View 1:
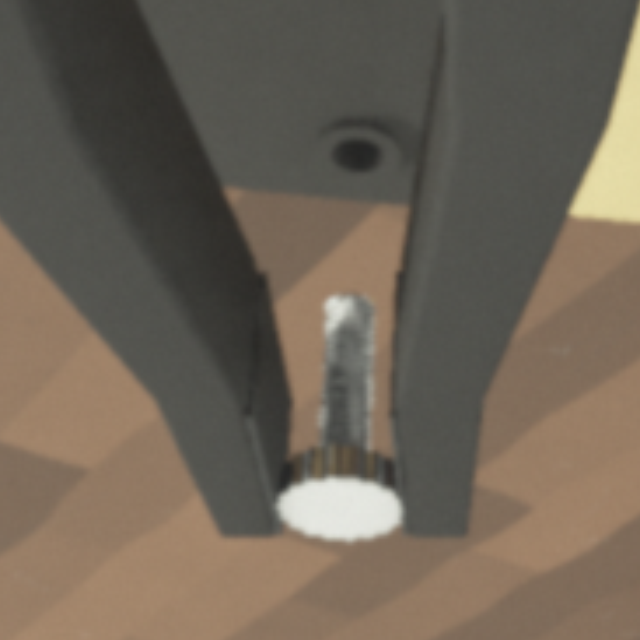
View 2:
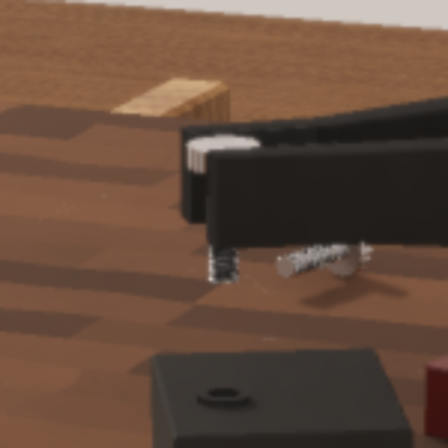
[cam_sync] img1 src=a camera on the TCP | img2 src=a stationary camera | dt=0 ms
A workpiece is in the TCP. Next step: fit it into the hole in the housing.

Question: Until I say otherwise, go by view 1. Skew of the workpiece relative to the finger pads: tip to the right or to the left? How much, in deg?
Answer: 0°
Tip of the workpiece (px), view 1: (351, 306)
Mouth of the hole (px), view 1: (358, 155)
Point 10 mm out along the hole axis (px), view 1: (353, 231)
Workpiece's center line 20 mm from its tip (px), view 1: (342, 480)
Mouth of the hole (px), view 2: (223, 392)
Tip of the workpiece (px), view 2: (223, 280)
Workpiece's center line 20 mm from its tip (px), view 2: (223, 162)
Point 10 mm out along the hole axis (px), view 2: (223, 335)
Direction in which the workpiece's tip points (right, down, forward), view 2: [0.00, 0.97, 0.24]
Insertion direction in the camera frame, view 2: [0.01, 0.97, 0.23]
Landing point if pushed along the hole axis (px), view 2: (224, 393)
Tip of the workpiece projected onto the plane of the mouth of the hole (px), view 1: (360, 155)
